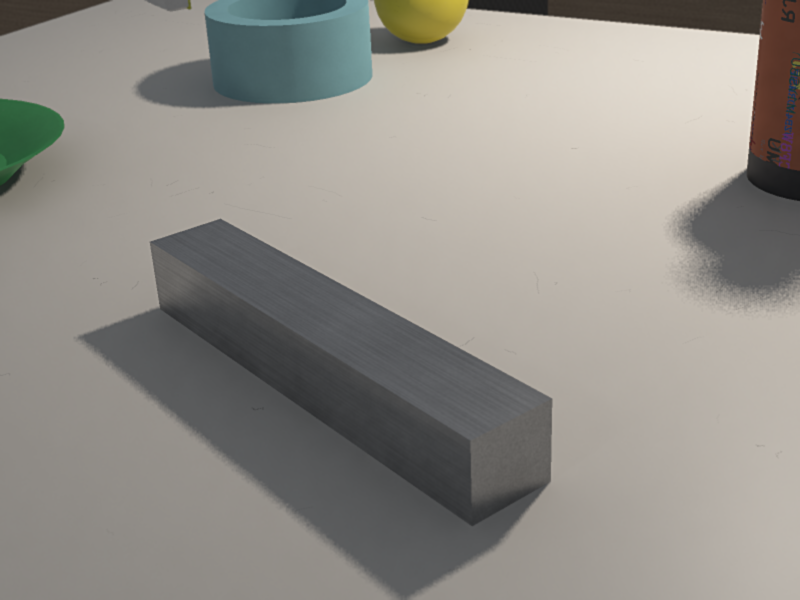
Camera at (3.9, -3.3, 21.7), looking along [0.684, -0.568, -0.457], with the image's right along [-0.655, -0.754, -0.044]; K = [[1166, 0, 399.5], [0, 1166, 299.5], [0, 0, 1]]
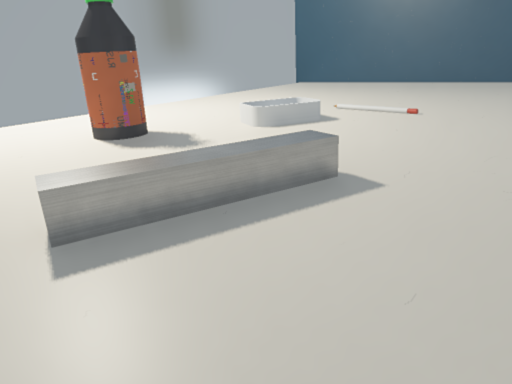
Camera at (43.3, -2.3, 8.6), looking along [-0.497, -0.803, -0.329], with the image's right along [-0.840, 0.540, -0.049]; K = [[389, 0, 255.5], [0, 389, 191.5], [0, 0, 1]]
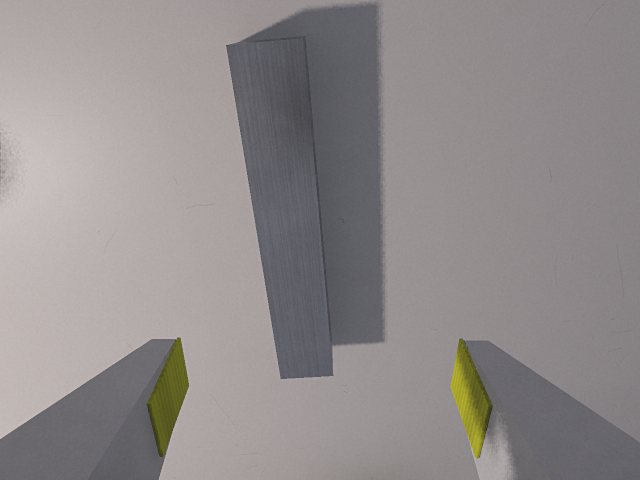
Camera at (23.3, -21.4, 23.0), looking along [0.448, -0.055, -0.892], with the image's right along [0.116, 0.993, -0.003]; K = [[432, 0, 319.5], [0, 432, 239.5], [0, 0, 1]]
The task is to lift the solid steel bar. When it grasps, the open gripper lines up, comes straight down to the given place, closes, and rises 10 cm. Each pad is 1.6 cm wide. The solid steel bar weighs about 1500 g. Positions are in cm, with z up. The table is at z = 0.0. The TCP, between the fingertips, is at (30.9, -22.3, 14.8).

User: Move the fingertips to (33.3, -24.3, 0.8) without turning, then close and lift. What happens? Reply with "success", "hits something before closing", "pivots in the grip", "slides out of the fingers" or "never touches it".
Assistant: success

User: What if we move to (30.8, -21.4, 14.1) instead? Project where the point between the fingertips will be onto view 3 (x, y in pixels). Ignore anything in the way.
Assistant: (352, 337)

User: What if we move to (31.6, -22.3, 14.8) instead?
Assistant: (323, 384)

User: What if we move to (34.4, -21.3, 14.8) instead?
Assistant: (367, 454)

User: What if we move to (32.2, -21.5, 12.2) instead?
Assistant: (350, 334)

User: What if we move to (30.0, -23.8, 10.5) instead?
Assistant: (272, 255)

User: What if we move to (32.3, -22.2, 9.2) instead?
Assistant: (326, 286)

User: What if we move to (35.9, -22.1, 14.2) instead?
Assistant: (343, 471)
